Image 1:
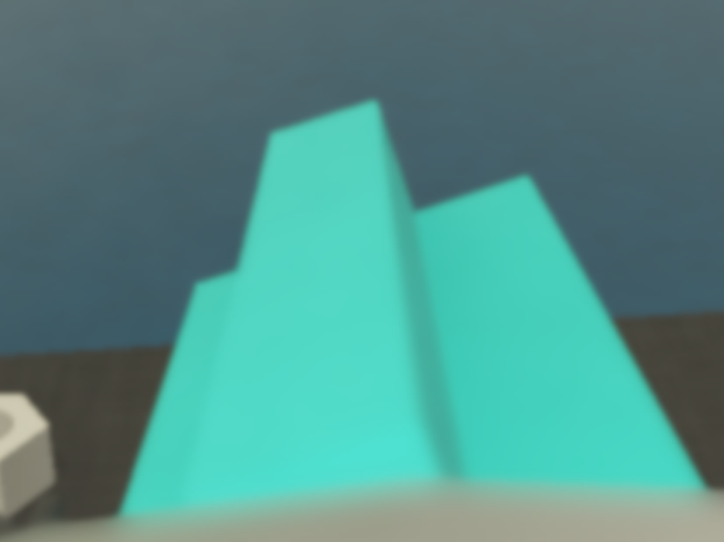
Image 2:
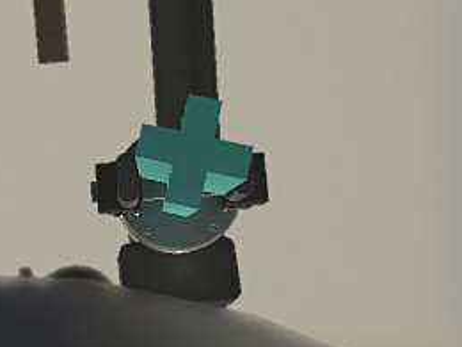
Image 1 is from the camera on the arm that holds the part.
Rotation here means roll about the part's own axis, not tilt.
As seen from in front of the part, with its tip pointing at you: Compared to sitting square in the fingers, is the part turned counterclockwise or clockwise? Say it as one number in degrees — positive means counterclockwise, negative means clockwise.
-17
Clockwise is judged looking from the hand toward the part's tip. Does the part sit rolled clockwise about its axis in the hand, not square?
no
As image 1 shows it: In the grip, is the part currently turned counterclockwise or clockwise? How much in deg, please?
counterclockwise, 17 degrees
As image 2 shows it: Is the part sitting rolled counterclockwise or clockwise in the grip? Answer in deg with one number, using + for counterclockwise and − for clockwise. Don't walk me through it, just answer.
-17
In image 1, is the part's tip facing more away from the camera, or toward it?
away
